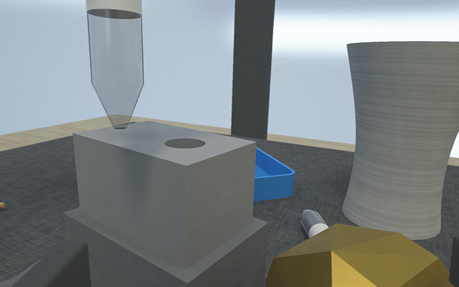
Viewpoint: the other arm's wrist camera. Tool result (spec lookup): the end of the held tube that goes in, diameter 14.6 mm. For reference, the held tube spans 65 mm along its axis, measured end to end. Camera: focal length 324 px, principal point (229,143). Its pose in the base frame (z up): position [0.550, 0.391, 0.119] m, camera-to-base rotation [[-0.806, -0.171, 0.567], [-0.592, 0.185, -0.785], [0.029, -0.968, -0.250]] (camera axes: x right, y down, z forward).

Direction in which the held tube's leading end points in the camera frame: [-0.02, 0.98, 0.19]
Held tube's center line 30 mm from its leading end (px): (115,22)
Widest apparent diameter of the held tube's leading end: 13 px
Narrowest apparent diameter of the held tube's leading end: 2 px
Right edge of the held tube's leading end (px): (126,128)
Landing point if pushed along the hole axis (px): (122,162)
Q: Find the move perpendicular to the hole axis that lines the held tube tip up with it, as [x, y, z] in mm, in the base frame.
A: [2.2, -29.8, 0.0]
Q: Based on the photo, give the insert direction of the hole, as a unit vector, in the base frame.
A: [0.00, 0.00, -1.00]
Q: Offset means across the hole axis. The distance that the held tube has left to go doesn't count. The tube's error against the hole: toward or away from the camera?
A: Toward
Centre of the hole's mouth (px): (185,143)
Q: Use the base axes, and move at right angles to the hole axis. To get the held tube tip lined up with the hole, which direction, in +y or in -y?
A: -y
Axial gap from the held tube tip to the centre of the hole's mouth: 10.6 mm
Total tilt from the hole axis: 3°
